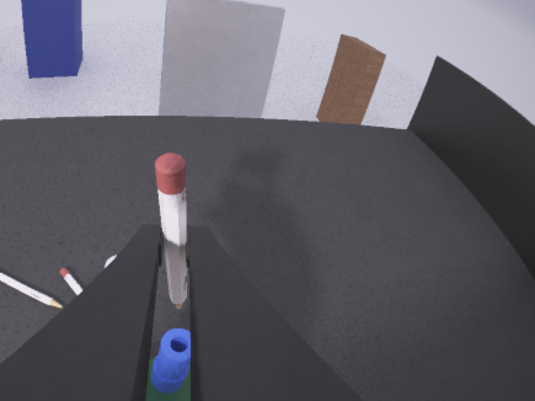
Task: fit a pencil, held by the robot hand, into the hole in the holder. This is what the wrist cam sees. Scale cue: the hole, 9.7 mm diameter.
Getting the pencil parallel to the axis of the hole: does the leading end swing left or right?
Left
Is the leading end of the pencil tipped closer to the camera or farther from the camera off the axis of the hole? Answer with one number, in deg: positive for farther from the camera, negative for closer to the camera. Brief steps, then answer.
Leading end at [178, 309]
50 mm back along its center line: [175, 258]
If it were straight, that would be at [193, 249]
The difference has a component of 12.0 px closer to the camera
At about 2.16 px/mm, that's 12.0 / 2.16 = 5.6 mm
Its tail end leans asin(5.6 / 50) = 6° that way, so its leading end points farther from the camera
=> 6
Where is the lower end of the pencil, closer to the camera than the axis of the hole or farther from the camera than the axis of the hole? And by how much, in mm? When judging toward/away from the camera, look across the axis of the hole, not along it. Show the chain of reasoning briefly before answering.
Leading end at [178, 309], hole at [178, 344]
Gap along the axis ≈ 27.0 mm
Pushed straight in, it lands at [173, 330]
Its miss has a component of 11.8 px farther from the camera
Scale that way ≈ 1.61 px/mm
Offset = 11.8 / 1.61 = 7.3 mm
=> 7.3 mm farther
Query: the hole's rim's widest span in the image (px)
18
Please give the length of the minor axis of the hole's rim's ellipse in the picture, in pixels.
16
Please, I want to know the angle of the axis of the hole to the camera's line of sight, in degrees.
22
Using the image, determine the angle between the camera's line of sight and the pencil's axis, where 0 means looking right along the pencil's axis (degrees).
22
